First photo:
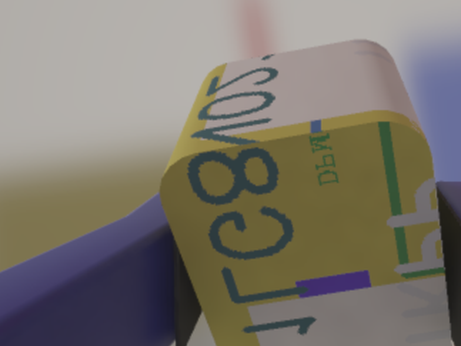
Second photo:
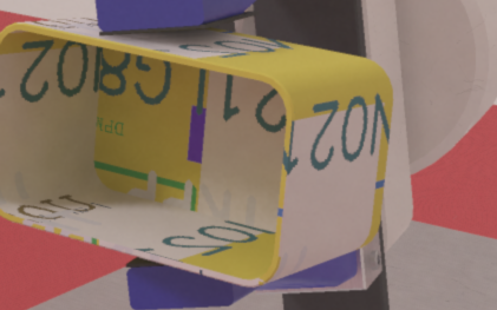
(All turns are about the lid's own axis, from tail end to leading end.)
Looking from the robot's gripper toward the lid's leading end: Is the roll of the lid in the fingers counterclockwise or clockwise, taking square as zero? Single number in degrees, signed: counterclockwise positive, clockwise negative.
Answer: 11.2

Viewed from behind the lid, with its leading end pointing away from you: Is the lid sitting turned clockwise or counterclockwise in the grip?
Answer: counterclockwise

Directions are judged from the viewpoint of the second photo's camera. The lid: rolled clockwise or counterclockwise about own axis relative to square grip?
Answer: clockwise
